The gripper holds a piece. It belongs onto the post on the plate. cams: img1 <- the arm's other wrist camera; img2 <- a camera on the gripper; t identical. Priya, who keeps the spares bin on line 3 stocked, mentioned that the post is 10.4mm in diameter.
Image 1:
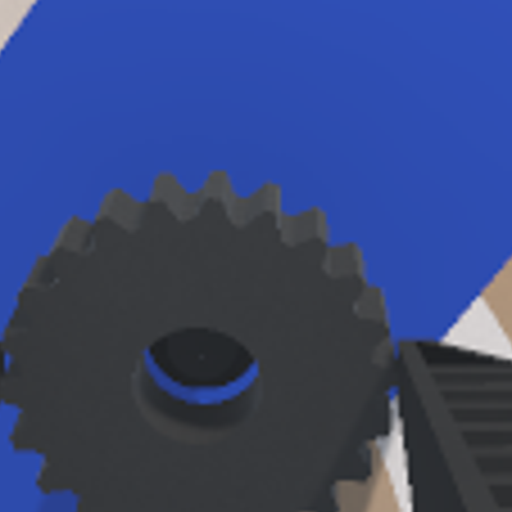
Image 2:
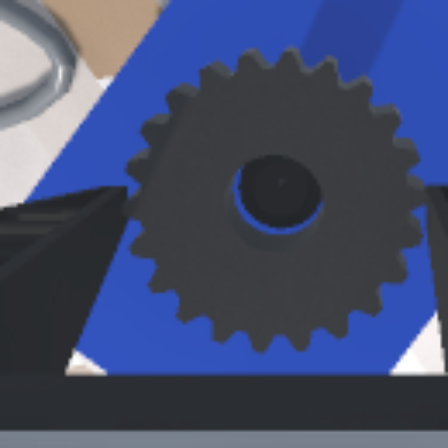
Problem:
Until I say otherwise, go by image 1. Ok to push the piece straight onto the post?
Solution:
Yes. It's lined up and straight, so guide it straight on.
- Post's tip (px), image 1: (202, 347)
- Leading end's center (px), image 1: (203, 348)
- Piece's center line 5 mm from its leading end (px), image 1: (199, 372)
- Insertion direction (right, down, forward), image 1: [0.01, -0.27, 0.96]
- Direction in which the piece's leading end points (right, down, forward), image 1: [0.01, -0.27, 0.96]
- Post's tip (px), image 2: (280, 189)
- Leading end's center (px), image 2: (279, 189)
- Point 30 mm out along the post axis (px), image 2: (257, 256)
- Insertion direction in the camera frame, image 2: [0.01, -0.06, 1.00]
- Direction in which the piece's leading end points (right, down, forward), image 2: [0.02, -0.06, 1.00]
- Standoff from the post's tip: 0.2 mm
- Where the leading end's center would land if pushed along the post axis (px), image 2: (279, 189)
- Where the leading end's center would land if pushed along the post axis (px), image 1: (203, 347)

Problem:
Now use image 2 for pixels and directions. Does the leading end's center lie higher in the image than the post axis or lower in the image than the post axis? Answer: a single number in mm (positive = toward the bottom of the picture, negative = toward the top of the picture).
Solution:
-0.1
